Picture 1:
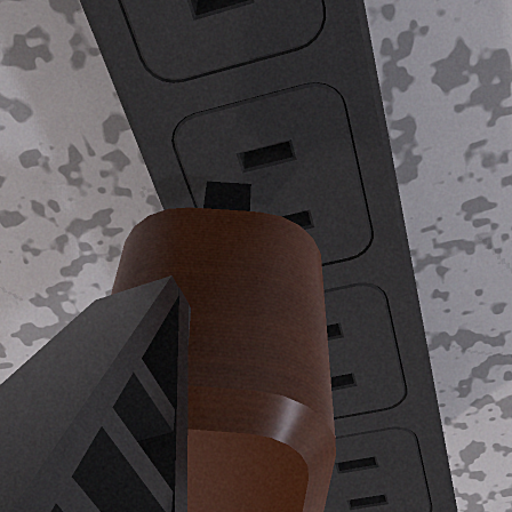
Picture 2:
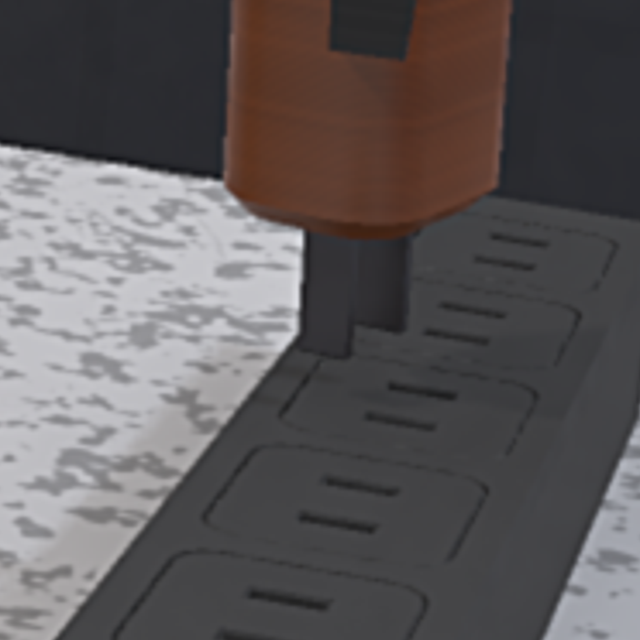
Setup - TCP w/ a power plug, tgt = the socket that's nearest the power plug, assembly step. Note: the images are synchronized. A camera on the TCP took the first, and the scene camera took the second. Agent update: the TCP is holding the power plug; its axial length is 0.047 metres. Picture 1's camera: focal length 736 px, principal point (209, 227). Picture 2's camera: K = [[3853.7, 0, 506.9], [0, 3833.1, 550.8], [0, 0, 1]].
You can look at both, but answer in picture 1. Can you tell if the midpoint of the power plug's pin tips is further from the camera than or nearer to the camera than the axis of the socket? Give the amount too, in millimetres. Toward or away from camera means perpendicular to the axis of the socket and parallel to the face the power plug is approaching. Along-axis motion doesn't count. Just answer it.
further, 1 mm
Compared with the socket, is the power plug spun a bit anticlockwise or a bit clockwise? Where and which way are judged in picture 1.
clockwise
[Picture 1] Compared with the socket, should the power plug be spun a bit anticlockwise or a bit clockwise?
anticlockwise
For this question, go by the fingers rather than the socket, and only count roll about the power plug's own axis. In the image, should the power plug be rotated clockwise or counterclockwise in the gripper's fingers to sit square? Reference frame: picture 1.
counterclockwise
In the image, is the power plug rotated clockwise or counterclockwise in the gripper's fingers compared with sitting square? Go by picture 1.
clockwise
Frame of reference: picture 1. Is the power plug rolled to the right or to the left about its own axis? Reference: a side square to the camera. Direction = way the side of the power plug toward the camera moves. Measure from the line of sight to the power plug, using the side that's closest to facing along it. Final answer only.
left
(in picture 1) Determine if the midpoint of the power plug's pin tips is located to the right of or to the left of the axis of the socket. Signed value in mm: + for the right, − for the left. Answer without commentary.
-8
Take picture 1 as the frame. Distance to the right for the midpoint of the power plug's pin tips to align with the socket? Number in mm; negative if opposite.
8
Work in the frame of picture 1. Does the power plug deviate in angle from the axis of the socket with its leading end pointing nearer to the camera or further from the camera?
nearer
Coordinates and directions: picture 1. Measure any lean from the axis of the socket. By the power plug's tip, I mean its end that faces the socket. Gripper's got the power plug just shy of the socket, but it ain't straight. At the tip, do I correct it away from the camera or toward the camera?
Away
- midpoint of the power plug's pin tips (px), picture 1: (226, 221)
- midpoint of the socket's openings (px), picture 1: (276, 191)
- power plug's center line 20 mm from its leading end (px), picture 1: (218, 315)
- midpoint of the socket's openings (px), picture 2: (411, 405)
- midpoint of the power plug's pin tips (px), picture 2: (352, 341)
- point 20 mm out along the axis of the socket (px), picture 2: (433, 235)
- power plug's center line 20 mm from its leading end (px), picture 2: (363, 169)
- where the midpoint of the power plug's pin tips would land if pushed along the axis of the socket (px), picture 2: (345, 392)
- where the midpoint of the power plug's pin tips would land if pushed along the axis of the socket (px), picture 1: (227, 199)
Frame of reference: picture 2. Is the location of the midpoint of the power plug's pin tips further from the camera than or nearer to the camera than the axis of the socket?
further
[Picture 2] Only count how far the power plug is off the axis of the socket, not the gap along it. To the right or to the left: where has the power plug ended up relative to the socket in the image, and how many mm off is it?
To the left, 7 mm
